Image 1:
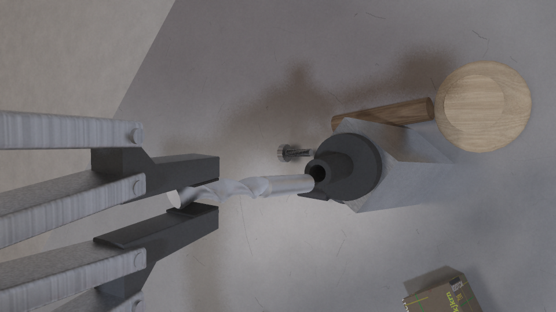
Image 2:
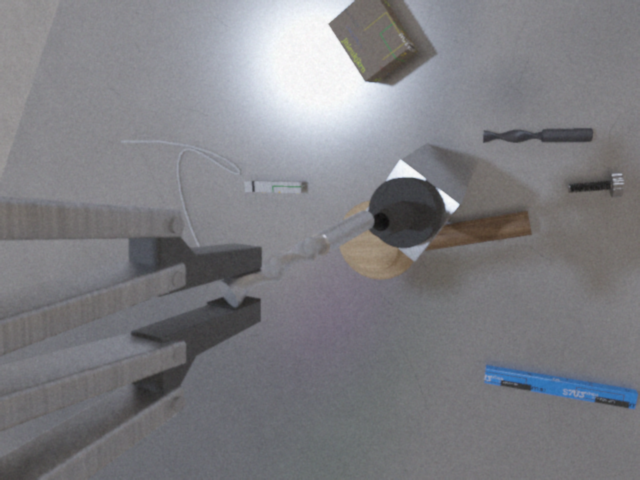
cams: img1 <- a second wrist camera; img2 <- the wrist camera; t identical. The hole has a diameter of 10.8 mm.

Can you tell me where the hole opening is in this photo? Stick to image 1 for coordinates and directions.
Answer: (317, 173)
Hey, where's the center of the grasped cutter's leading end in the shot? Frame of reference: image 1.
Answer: (306, 183)
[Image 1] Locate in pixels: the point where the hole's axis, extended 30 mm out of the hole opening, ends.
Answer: (295, 180)
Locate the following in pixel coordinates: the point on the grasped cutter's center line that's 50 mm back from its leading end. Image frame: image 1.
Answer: (263, 187)
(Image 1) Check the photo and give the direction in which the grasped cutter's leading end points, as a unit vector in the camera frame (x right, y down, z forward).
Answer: [0.47, 0.02, 0.88]
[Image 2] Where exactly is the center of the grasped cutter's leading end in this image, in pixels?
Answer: (365, 219)
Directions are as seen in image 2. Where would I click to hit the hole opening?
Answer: (380, 222)
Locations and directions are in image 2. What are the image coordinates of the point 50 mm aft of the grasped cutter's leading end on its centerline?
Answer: (321, 243)
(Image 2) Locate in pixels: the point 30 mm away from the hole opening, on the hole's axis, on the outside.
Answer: (358, 228)
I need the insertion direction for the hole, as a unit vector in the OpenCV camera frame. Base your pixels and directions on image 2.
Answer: [0.48, -0.14, 0.87]
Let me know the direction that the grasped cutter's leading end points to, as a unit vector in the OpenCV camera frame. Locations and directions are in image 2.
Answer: [0.47, -0.25, 0.84]
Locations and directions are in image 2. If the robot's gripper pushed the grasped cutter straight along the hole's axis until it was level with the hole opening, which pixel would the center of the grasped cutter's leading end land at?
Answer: (378, 216)
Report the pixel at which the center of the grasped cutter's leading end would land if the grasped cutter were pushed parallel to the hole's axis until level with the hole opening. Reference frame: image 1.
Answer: (319, 178)
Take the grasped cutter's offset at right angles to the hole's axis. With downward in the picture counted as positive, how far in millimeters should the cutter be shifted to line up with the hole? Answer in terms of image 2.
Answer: +3 mm
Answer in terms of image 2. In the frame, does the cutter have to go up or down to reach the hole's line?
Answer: It has to go down in the frame.
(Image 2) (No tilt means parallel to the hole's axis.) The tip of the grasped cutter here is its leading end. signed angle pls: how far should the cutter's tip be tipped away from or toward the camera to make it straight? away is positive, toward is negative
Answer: +2°
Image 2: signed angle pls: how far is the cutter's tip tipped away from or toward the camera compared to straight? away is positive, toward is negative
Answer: -2°
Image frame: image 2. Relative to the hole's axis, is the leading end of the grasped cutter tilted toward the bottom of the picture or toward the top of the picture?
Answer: Up
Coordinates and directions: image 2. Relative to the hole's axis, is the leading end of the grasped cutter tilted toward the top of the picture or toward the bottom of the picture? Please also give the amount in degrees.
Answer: Up, 6°
